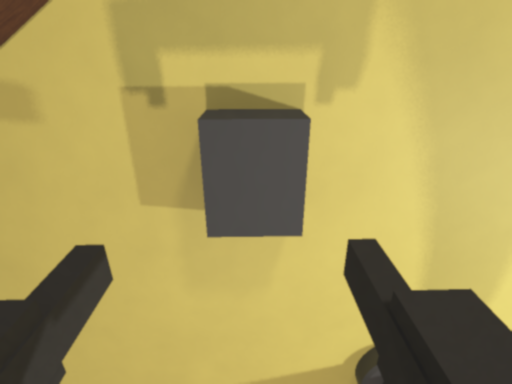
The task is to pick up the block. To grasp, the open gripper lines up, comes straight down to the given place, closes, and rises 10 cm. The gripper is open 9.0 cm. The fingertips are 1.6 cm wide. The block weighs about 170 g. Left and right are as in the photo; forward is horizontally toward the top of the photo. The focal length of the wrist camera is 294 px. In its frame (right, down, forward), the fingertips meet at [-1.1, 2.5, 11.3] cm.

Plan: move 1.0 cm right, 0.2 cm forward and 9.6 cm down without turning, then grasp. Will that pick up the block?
Yes.

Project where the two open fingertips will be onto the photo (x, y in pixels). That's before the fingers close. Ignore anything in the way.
[186, 169] and [318, 167]

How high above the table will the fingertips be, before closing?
1.8 cm

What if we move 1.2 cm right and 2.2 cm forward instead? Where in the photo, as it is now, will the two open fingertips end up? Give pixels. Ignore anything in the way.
[130, 210] and [384, 205]

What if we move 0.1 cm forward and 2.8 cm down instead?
[135, 220] and [327, 216]
